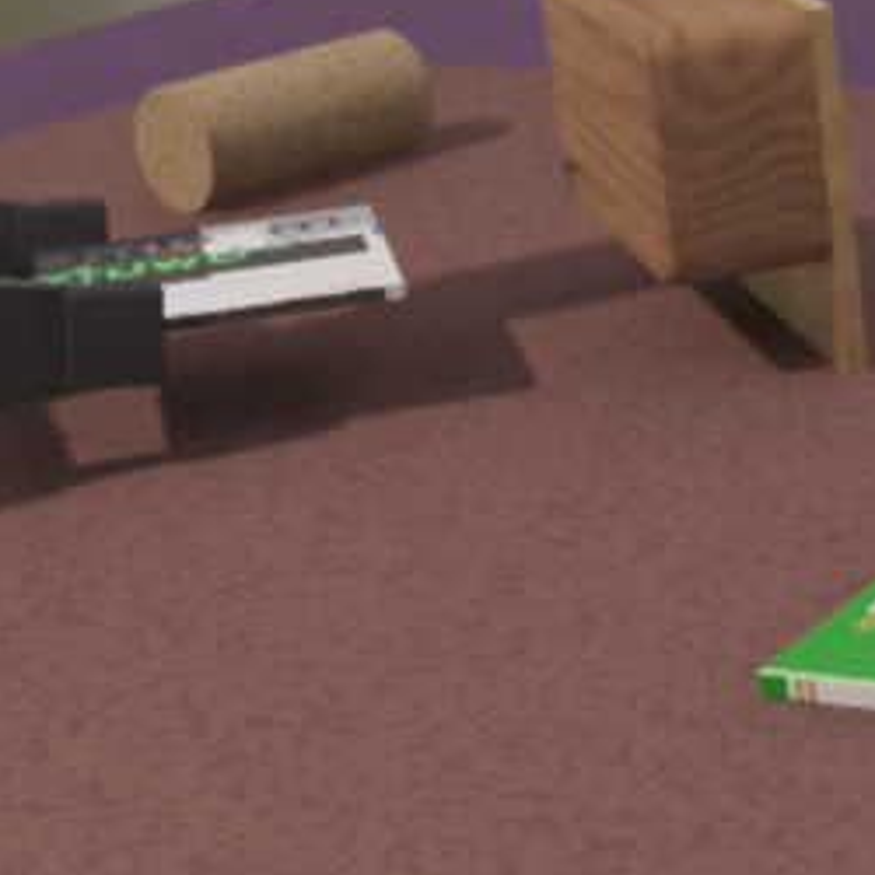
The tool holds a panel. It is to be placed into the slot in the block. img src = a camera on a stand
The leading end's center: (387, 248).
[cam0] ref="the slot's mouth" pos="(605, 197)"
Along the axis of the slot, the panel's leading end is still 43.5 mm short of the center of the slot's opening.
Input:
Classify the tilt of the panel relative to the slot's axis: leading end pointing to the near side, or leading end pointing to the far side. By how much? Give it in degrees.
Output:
3° to the near side

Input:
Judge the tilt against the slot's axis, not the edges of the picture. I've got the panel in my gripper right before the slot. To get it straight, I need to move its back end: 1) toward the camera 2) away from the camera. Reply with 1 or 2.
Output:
1

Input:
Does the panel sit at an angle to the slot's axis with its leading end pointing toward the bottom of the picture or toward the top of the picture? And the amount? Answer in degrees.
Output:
1° down

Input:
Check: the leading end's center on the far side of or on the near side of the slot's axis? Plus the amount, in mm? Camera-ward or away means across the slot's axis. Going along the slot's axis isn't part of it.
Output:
Unclear from this view: probably between 6.0 mm to the near side and 10.0 mm to the far side. A closer look or another angle would help.

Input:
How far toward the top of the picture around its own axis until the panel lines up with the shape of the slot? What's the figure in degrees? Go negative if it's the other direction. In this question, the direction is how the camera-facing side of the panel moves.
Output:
0

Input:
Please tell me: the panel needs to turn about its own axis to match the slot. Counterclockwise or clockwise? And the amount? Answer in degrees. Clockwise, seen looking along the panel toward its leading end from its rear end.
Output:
0°
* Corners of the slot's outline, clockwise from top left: (568, 156), (644, 225), (646, 242), (570, 171)
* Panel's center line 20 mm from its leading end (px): (285, 263)
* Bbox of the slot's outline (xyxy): [568, 156, 646, 242]
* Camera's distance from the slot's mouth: 63.2 cm
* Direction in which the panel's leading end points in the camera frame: [0.97, -0.16, 0.20]
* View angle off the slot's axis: 79°
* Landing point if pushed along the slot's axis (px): (601, 213)
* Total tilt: 3°
